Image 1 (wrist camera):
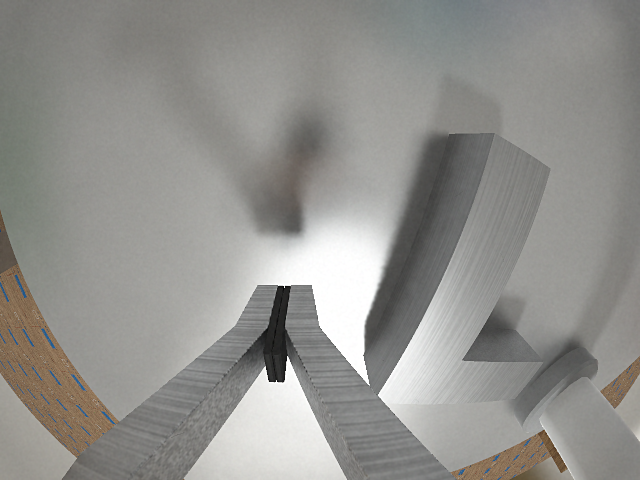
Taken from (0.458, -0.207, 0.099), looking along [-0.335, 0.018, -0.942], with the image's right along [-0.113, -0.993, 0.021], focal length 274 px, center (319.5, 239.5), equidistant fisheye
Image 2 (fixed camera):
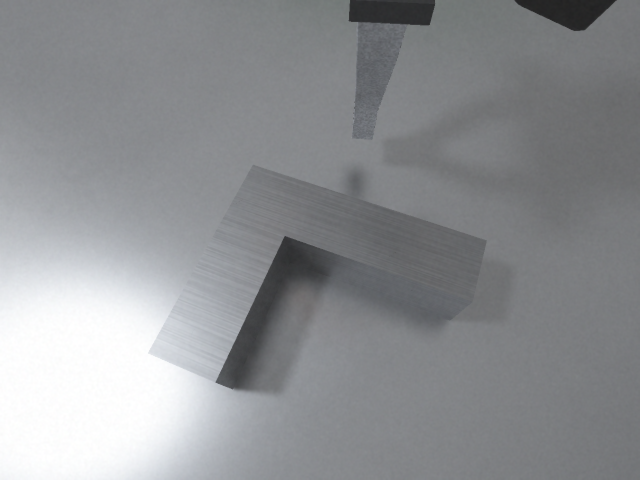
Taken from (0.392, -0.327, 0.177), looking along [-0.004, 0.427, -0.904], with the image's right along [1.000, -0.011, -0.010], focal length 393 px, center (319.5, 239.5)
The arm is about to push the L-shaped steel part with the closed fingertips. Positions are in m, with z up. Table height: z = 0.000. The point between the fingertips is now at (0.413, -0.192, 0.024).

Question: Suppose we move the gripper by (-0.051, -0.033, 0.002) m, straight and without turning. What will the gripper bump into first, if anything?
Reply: The L-shaped steel part
